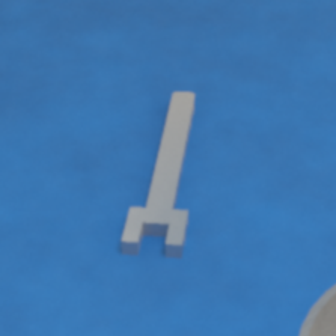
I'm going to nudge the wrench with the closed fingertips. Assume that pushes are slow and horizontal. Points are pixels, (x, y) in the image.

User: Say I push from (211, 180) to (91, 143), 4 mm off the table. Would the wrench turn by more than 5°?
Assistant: Yes.
